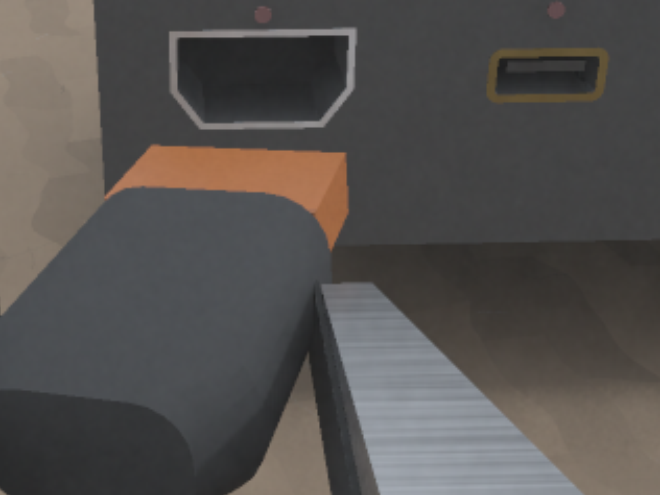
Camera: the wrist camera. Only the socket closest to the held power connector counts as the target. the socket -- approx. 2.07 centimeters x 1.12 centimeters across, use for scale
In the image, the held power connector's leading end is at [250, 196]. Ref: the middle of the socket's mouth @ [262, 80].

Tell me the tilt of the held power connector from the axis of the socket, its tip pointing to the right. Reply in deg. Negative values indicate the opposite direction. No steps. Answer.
+18
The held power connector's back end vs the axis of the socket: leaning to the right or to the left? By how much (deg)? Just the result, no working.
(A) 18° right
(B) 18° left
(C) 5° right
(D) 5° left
B
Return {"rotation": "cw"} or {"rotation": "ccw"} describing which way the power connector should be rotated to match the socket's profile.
{"rotation": "cw"}
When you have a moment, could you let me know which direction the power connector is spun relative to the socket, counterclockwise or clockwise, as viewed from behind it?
Counterclockwise
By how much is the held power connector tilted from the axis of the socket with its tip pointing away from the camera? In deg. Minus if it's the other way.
+4
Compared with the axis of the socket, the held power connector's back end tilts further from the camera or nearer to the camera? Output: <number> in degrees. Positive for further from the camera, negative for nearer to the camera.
-4
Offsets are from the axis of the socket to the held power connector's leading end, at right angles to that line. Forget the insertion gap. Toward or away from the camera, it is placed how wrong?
Too far away from the camera
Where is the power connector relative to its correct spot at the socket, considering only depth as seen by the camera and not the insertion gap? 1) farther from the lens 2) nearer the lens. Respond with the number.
1
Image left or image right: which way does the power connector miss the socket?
Image left
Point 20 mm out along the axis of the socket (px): [273, 149]
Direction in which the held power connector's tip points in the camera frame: [0.30, -0.40, 0.87]
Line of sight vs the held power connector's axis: 30°
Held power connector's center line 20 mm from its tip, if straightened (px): [262, 304]
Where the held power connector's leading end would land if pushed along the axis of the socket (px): [240, 98]
